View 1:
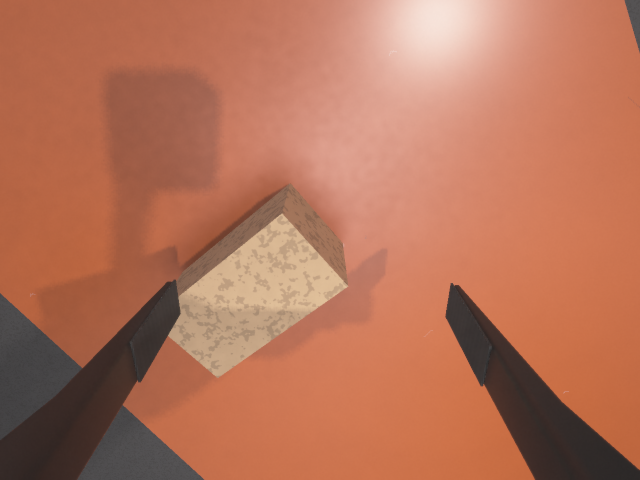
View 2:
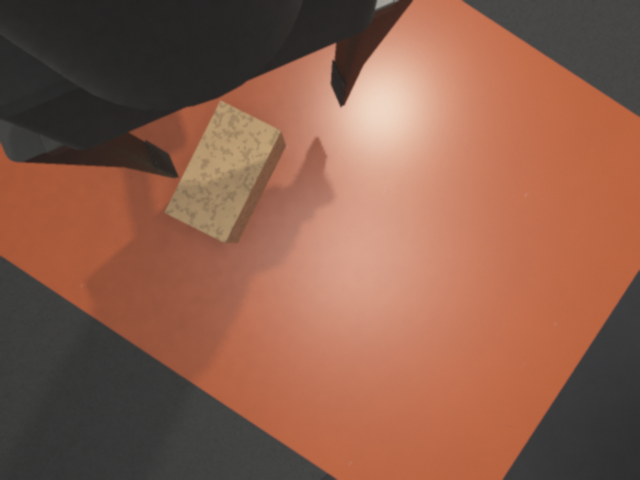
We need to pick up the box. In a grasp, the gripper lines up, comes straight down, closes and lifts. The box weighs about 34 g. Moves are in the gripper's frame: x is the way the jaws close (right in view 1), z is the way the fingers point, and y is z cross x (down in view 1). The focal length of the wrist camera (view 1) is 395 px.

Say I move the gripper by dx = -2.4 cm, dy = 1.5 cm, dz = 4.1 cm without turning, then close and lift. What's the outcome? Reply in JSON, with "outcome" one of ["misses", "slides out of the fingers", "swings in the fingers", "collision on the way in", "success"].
{"outcome": "success"}
